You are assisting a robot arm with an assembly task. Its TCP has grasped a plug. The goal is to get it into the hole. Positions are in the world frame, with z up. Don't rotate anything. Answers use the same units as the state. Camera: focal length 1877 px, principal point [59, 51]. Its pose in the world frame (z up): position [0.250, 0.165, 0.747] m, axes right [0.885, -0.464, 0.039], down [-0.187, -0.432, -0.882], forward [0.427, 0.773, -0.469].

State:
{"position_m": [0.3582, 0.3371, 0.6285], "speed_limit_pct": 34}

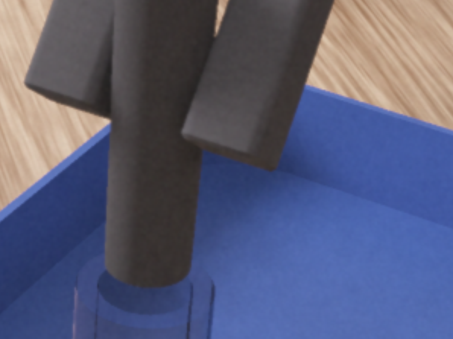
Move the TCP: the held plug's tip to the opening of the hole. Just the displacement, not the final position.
[-0.0001, -0.0001, -0.0037]
